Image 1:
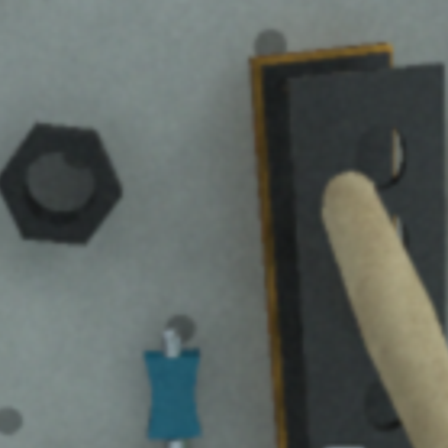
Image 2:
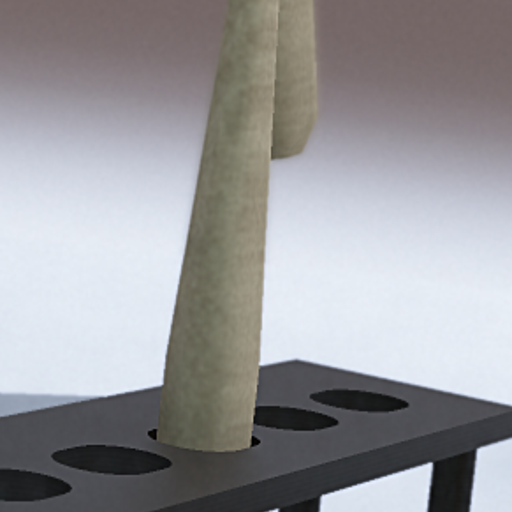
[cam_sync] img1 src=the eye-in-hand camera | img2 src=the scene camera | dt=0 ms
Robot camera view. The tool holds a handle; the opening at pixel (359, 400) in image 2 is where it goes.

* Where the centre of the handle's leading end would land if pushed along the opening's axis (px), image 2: (252, 376)
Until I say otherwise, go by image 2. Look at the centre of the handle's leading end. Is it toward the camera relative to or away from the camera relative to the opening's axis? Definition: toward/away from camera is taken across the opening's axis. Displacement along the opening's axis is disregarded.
Away
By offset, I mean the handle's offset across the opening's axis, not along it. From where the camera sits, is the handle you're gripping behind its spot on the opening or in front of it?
Behind
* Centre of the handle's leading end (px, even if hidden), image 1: (344, 195)
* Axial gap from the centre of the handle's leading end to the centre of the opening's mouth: 26.4 mm
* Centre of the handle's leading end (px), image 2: (277, 154)
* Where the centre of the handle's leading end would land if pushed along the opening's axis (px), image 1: (311, 166)
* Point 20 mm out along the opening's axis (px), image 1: (413, 177)
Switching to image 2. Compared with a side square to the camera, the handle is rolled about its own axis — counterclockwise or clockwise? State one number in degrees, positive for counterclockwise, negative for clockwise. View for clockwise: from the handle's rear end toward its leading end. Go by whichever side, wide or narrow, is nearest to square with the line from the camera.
-34
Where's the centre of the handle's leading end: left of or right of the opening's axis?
Left
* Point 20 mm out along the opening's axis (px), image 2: (379, 227)
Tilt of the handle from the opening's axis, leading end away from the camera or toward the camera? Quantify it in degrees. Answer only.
Away, 6 deg
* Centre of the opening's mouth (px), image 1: (380, 157)
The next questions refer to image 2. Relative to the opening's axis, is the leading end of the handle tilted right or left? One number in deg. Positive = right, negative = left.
+9
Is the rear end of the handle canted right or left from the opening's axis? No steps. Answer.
Left
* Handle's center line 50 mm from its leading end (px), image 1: (410, 355)
